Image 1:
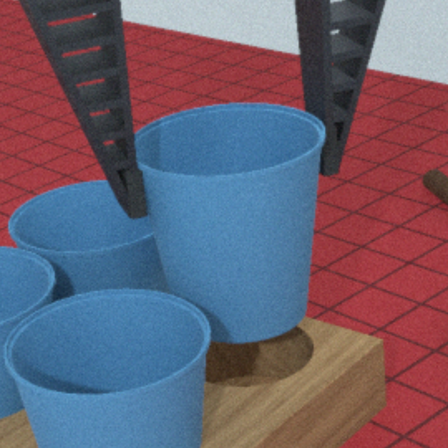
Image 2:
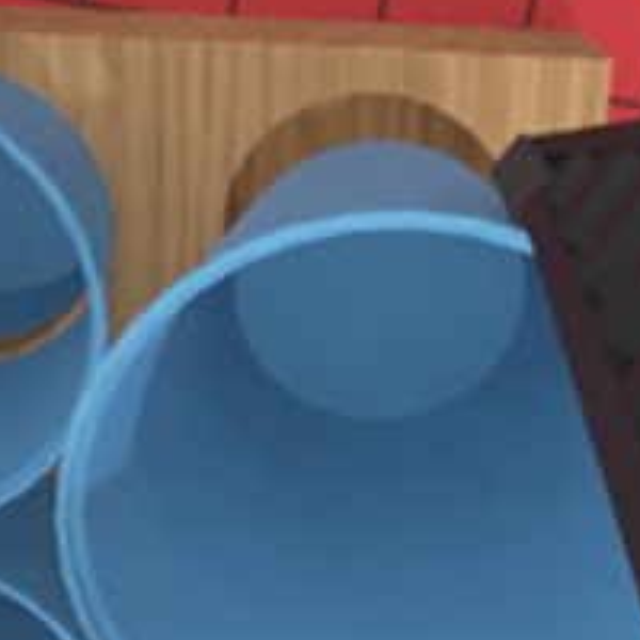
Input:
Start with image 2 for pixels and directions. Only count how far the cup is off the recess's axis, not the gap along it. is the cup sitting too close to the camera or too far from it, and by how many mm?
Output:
too far from the camera, 2 mm
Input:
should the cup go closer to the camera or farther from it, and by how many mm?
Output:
closer to the camera, 2 mm
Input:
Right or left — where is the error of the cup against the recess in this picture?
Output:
Right
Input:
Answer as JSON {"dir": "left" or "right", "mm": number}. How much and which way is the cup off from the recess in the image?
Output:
{"dir": "right", "mm": 1}
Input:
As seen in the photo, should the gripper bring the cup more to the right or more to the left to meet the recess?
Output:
It should bring it more to the left.
